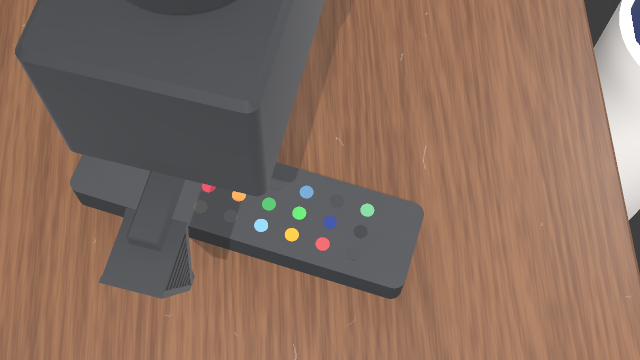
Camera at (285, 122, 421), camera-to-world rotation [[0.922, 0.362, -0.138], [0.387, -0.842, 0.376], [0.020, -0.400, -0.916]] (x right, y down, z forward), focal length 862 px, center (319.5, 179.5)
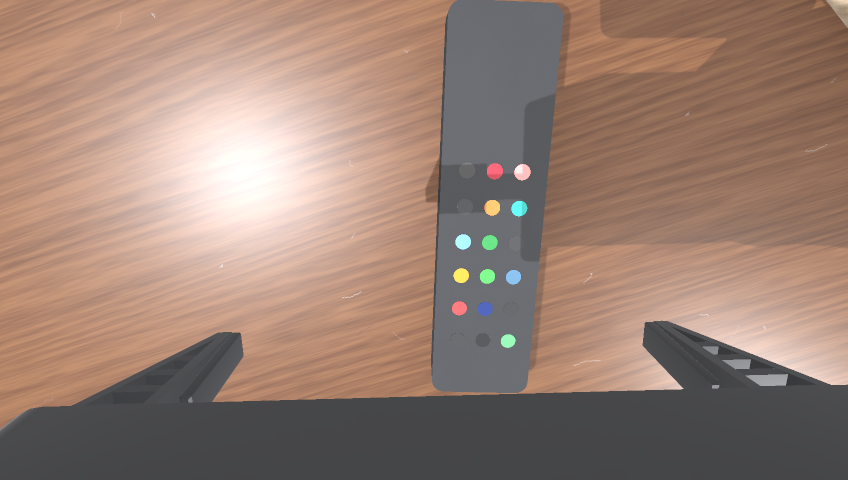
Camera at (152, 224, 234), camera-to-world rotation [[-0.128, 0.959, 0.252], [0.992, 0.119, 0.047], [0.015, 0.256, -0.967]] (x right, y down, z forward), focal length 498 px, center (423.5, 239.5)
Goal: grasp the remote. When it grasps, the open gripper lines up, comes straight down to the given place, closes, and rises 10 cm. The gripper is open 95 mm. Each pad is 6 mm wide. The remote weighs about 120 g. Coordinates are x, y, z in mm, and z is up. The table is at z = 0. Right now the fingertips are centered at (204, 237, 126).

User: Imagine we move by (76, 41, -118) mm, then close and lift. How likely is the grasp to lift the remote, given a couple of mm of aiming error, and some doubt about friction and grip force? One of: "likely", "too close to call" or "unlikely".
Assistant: too close to call
